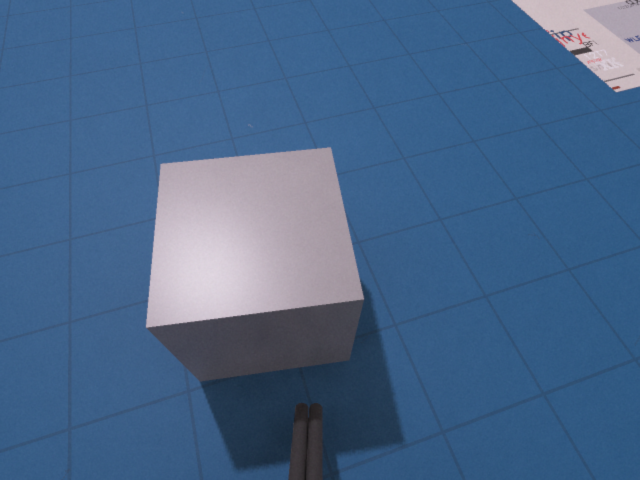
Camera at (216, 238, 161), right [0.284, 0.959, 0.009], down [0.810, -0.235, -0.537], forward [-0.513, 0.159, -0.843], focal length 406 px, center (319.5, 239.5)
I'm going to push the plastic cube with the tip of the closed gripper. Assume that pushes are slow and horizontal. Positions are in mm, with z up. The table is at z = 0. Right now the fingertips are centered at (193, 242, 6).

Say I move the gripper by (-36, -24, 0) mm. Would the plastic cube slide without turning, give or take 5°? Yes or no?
No
